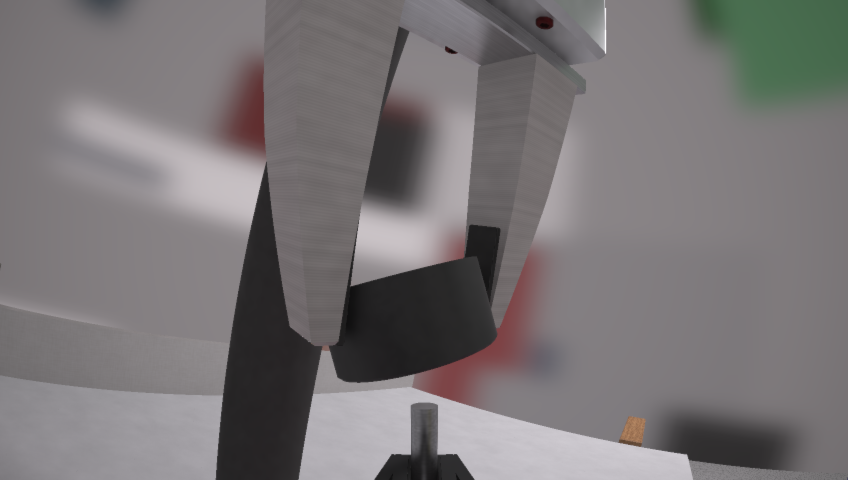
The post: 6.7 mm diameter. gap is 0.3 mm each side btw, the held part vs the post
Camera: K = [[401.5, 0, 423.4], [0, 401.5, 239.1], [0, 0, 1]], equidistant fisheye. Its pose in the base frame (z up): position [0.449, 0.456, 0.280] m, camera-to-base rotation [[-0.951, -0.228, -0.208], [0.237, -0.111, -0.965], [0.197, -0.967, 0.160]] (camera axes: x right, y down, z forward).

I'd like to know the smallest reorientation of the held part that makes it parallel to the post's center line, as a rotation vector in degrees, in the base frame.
[-3, -15, 0]
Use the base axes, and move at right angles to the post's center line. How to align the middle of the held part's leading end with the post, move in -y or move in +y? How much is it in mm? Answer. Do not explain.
+y, 4 mm
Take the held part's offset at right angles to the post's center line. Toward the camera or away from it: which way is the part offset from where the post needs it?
Away
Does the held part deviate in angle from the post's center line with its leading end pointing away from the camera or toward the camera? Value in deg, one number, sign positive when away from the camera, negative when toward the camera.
1
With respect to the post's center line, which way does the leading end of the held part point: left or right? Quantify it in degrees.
Right, 15°
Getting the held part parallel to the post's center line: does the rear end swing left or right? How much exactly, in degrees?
Right, 15°
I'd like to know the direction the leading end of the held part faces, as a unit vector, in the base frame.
[-0.44, 0.07, -0.90]
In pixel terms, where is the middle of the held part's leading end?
[417, 357]
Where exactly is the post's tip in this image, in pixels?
[424, 405]
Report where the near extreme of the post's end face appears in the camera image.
[424, 409]
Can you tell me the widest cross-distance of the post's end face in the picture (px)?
27 px
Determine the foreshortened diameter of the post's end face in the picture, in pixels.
7 px
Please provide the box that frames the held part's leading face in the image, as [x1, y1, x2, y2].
[338, 333, 498, 383]
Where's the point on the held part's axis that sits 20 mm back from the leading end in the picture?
[397, 281]
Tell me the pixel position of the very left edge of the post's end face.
[410, 405]
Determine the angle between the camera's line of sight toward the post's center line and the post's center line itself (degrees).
74°
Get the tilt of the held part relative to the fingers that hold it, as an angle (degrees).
24°
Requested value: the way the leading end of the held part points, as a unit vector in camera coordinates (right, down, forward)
[0.26, 0.96, -0.12]
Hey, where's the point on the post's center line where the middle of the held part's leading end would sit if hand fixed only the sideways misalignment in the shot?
[424, 359]
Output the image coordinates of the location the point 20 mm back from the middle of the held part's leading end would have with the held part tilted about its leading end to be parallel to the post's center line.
[417, 278]
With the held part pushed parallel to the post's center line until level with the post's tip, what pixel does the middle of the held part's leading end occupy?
[417, 401]
